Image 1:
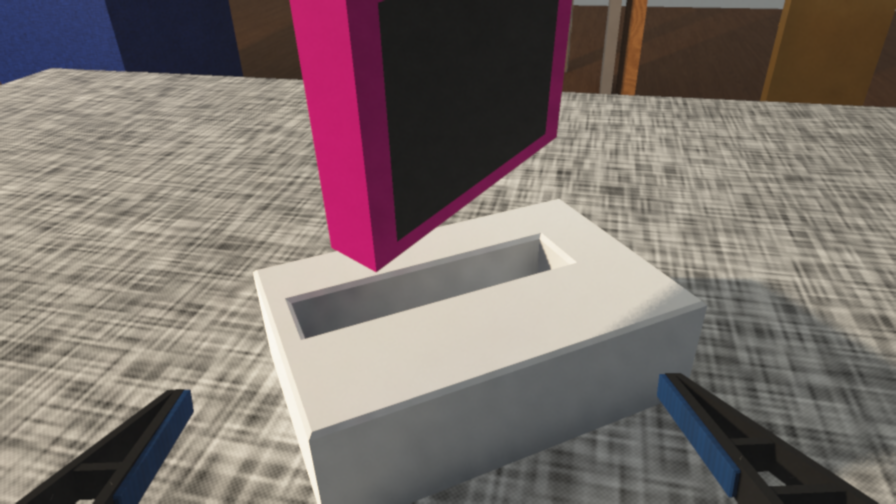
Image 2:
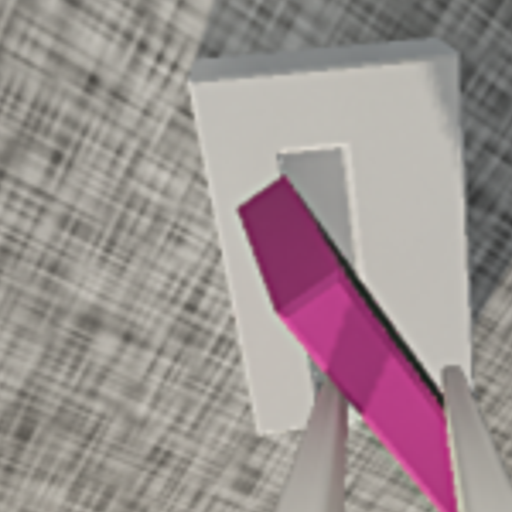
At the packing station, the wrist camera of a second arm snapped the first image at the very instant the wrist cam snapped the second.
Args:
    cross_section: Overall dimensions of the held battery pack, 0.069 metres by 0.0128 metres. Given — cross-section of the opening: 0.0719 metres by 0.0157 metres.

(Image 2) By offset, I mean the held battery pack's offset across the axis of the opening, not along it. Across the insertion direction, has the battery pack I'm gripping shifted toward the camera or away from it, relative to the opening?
It has shifted toward the camera.

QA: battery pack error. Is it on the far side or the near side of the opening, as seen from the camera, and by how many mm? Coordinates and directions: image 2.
Near side, 5.3 mm

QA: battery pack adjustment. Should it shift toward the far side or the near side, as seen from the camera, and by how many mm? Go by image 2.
Far side, 5.3 mm

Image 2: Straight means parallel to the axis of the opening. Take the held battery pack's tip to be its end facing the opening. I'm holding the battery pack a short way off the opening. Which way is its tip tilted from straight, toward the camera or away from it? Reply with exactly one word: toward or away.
toward

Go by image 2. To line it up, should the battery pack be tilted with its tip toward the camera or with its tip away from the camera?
Tilt it 3° with its tip away from the camera.

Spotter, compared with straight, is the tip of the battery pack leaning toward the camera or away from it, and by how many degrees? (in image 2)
Toward the camera, 3°

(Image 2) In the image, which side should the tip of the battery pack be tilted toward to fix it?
Right

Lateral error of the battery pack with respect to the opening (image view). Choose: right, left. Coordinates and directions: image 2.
Right

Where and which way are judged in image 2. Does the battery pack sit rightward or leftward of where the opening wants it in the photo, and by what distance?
Rightward, 2.7 mm

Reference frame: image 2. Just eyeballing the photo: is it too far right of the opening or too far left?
It's too far right.

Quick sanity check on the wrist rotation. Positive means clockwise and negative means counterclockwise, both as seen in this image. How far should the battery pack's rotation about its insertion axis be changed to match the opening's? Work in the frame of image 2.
27°

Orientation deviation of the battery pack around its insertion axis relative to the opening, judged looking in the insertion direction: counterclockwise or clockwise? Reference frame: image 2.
counterclockwise

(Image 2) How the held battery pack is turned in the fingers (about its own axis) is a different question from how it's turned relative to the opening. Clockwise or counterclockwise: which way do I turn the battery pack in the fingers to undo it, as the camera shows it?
clockwise

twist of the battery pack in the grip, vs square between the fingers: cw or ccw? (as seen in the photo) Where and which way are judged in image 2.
ccw
